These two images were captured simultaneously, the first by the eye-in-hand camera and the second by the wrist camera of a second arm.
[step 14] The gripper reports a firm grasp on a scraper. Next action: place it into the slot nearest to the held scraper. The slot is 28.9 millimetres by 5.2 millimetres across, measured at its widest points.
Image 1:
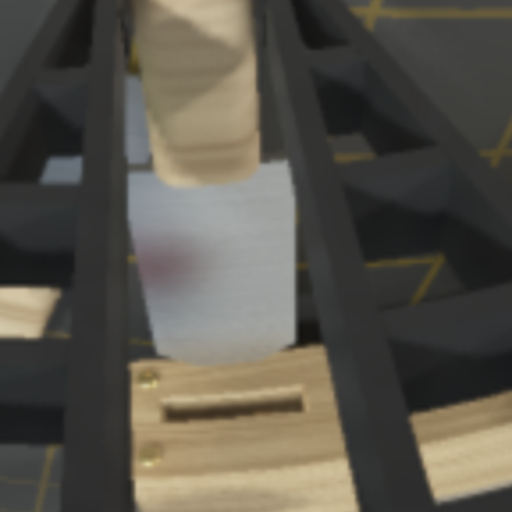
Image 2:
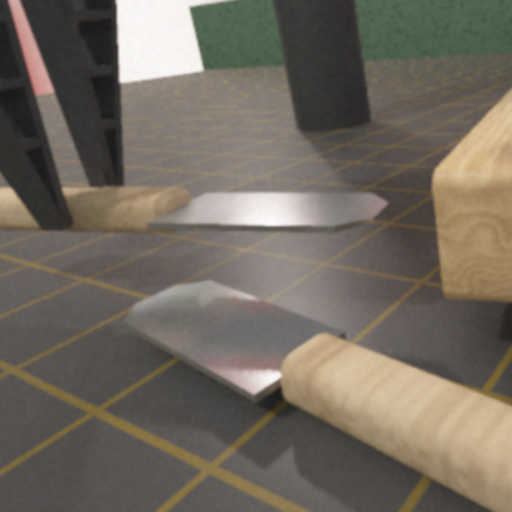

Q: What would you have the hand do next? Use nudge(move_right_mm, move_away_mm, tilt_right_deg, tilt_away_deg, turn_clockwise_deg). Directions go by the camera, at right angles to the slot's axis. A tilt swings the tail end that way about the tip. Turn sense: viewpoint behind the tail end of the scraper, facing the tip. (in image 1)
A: nudge(0.0, 0.0, 0, 0, 0)
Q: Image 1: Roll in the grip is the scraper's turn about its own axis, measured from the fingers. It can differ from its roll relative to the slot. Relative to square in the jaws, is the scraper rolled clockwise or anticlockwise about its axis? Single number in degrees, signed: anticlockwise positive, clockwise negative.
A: 0
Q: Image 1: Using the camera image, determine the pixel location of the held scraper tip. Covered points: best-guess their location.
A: (228, 362)
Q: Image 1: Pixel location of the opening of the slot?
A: (233, 405)
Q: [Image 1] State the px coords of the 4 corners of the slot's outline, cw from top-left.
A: (163, 401), (300, 389), (304, 407), (164, 420)
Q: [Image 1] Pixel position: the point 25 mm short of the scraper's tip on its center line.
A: (221, 302)
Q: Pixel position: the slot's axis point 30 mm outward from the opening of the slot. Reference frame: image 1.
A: (226, 346)
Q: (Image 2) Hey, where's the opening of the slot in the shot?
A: (462, 212)
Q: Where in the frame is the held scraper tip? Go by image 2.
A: (381, 211)
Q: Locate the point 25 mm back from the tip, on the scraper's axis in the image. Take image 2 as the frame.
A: (300, 211)
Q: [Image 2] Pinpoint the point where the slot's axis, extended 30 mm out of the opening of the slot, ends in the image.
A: (357, 211)
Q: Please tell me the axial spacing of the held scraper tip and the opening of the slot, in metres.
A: 0.023 m
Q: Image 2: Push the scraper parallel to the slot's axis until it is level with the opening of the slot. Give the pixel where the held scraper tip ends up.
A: (462, 212)
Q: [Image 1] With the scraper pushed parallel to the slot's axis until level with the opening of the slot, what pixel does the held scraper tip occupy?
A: (233, 405)
